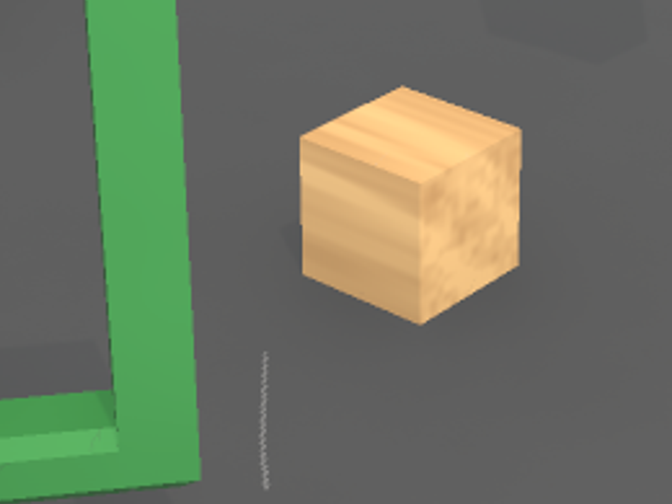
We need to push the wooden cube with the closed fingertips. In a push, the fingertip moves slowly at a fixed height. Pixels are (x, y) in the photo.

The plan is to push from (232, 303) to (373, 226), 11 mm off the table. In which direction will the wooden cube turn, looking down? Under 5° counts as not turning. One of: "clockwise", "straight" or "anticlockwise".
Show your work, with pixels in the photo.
In the photo, it goes mostly right.
The center of mass is at (410, 202).
The push's line passes through the center of mass.
Pushing right, through the center of mass, slides it with almost no turn.
Answer: straight
